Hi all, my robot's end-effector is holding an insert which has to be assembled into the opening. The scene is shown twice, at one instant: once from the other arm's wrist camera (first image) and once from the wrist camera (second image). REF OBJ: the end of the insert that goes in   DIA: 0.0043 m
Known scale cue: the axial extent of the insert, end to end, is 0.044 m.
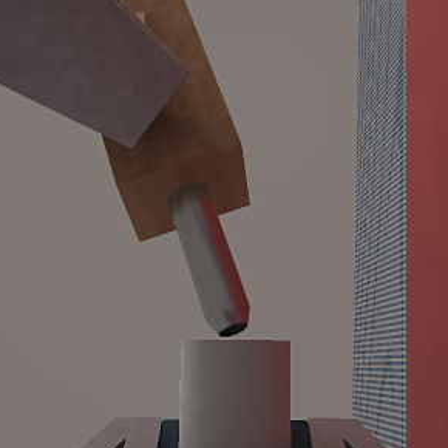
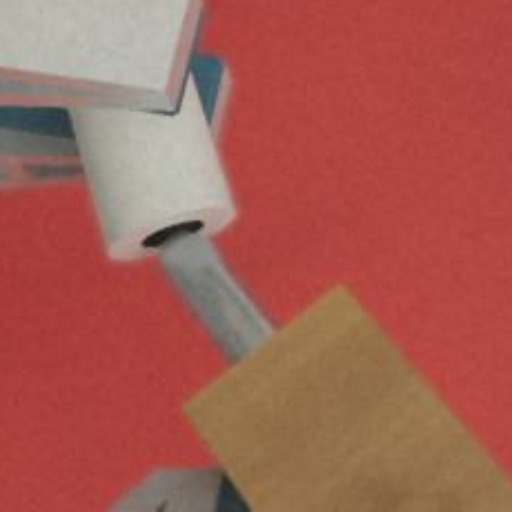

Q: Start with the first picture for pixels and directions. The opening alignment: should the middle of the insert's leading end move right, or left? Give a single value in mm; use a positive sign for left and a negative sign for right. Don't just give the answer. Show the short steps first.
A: Tip at (233, 330), opening at (235, 340)
Gap along the axis ≈ 0.9 mm
Pushed straight in, it lands at (233, 340)
Its miss has a component of 2.4 px left
Scale that way ≈ 11.04 px/mm
Offset = 2.4 / 11.04 = 0.2 mm
Final answer: -0.2
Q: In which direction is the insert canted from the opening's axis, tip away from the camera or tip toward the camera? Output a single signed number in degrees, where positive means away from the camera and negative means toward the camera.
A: -20
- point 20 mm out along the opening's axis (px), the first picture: (237, 125)
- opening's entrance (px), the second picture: (172, 234)
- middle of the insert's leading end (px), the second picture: (175, 244)
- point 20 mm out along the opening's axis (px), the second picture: (252, 501)
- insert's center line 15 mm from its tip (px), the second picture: (285, 387)
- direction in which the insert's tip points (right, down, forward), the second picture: [-0.62, -0.53, 0.58]
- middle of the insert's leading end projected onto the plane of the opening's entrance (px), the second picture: (172, 233)
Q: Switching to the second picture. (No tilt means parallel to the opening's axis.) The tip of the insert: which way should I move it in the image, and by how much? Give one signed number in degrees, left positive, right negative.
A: -17°
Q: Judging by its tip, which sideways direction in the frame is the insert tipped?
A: Left
